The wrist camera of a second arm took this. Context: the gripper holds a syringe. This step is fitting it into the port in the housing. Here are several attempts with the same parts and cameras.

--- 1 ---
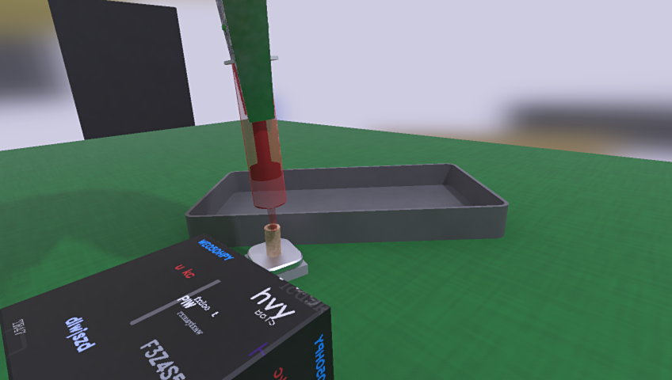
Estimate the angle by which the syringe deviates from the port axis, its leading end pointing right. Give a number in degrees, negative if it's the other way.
4

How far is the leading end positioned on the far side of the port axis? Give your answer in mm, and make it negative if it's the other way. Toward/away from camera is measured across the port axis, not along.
-6.4

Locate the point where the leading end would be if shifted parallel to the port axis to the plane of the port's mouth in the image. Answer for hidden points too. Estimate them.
(274, 232)

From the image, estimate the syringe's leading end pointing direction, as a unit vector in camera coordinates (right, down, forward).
[0.07, 0.94, 0.32]

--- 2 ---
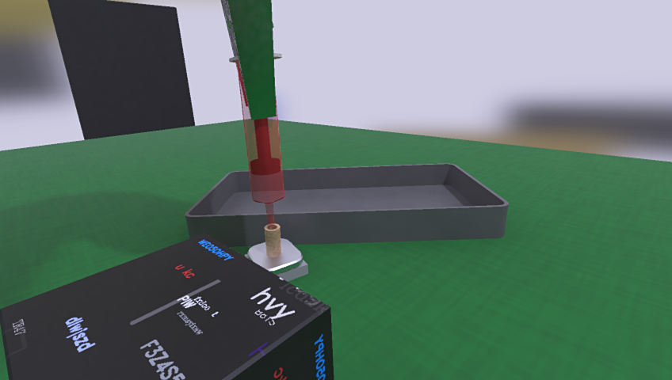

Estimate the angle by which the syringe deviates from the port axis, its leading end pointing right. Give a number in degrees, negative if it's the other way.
1

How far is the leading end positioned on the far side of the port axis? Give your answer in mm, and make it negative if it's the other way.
-2.1

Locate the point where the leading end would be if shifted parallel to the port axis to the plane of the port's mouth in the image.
(271, 228)

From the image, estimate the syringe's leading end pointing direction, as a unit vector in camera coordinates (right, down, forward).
[0.04, 0.96, 0.28]

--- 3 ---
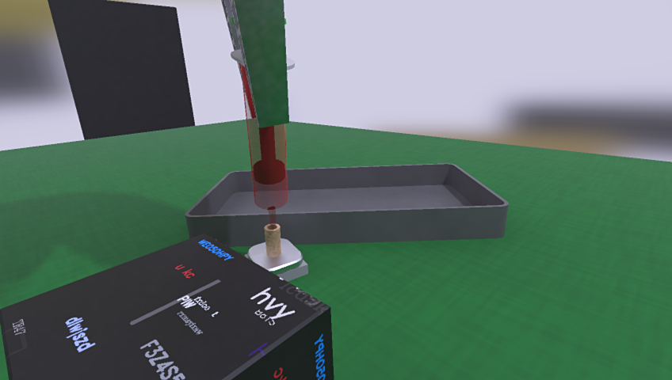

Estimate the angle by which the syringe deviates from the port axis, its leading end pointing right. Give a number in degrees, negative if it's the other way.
0

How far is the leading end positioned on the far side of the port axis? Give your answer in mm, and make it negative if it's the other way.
-3.5

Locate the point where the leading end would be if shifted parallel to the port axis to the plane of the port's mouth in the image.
(273, 229)

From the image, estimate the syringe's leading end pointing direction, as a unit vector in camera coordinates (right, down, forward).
[-0.04, 0.84, 0.55]

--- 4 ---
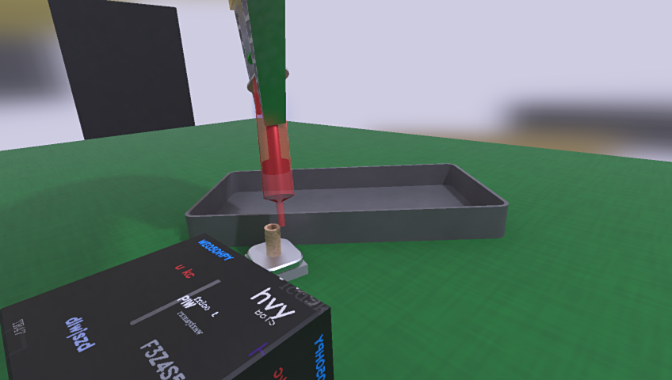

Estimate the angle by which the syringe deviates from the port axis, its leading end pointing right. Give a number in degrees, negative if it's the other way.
2

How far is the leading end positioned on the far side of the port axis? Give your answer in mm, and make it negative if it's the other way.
-4.7

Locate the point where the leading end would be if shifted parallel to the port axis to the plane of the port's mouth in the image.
(282, 230)

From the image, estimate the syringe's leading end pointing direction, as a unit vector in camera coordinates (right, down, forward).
[0.12, 0.98, -0.18]

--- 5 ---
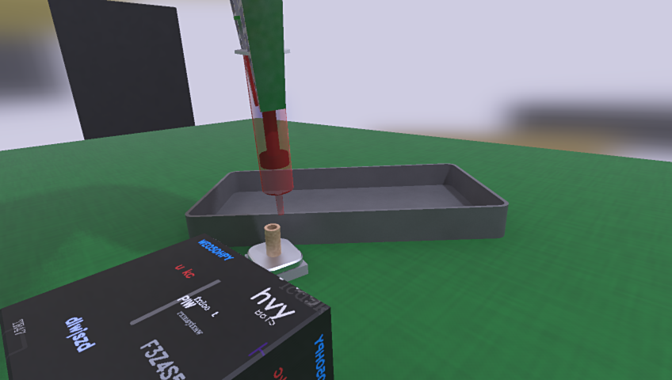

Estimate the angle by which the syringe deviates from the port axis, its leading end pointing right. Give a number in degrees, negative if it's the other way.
3

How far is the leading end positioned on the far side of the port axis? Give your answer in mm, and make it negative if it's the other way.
5.7

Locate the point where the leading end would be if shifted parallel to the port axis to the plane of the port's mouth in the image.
(281, 221)

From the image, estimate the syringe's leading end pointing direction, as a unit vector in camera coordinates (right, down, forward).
[0.04, 0.90, 0.43]

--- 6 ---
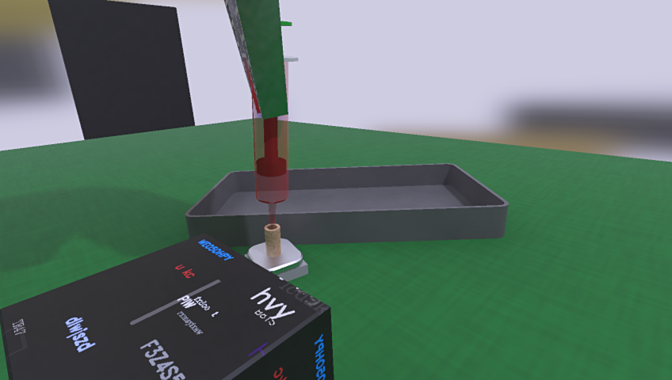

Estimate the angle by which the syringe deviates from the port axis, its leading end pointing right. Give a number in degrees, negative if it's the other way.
-2

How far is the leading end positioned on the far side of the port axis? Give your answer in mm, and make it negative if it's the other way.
0.2

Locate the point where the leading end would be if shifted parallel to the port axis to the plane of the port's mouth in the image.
(272, 227)

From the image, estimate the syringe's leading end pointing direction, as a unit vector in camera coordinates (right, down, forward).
[-0.05, 0.92, 0.39]

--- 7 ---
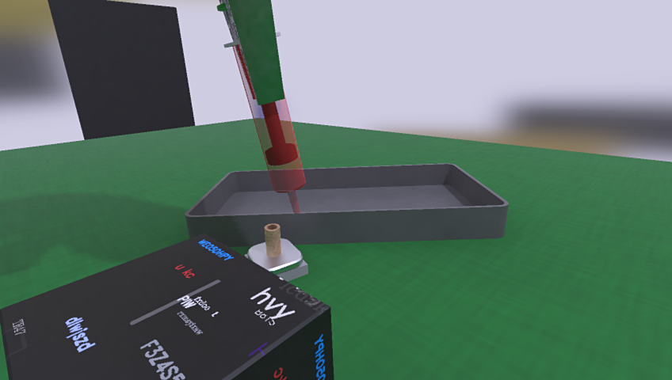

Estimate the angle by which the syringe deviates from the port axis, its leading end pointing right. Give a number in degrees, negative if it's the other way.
11

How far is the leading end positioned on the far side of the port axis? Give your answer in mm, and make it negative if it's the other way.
-5.9

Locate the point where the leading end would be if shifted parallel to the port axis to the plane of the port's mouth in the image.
(297, 230)

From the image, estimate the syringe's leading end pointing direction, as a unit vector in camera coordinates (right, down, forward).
[0.19, 0.89, 0.40]

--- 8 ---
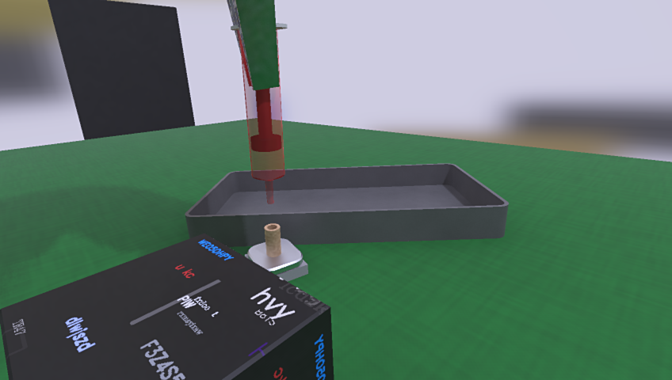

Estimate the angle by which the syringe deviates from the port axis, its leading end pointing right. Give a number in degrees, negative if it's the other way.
0

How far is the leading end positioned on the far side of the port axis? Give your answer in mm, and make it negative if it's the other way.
0.0

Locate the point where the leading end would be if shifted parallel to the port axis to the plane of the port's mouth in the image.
(272, 227)

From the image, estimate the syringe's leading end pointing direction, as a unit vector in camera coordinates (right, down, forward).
[0.00, 0.93, 0.36]
